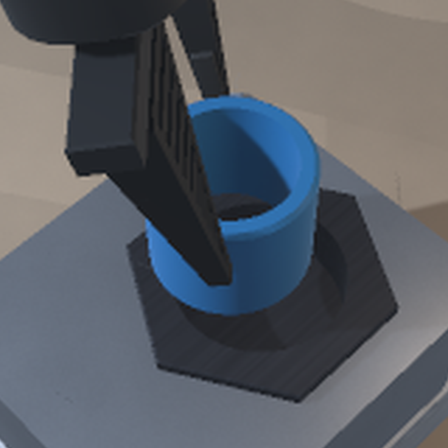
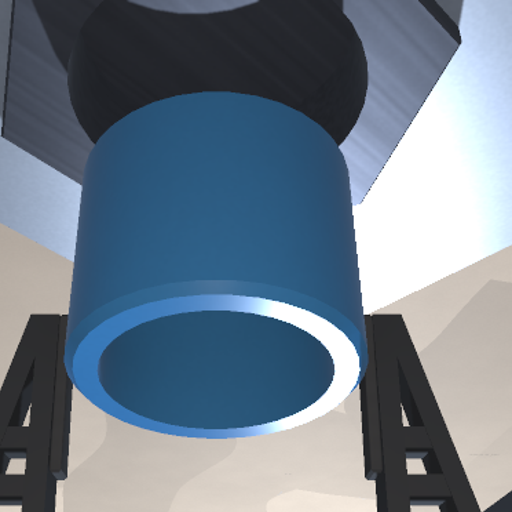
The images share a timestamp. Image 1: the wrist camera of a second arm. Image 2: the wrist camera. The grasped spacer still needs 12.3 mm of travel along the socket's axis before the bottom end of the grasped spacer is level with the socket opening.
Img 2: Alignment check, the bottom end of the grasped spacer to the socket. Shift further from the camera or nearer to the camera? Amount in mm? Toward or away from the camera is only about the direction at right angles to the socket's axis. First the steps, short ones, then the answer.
Img 2: leading end at (216, 194), socket at (217, 94)
Img 1: leading end at (230, 244), socket at (260, 274)
Let g be the gap along the axis, d the offset away from img 2's camera, and s the offset to the right in img 2
s ≈ -0.3 mm
In img 2 it looks 13.3 mm out along the axis: 0.67 g + 0.74 d = 13.3
In img 1 it looks -6.9 mm across the axis (right is positive): -1.0 d + 0.04 s = -6.9
Solving: g = 12.2 mm, d = 6.9 mm
Final answer: 6.9 mm nearer
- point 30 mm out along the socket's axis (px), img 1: (262, 197)
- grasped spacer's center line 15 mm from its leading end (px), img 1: (230, 204)
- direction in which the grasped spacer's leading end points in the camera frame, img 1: [0.01, 0.47, 0.88]
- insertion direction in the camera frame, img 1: [0.01, 0.47, 0.88]
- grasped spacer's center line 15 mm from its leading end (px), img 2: (216, 282)
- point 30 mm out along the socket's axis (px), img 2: (218, 267)
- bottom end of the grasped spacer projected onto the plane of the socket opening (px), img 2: (216, 130)
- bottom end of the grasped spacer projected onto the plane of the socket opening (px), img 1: (231, 274)

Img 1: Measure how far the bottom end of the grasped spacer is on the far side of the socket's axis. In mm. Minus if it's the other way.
0.1
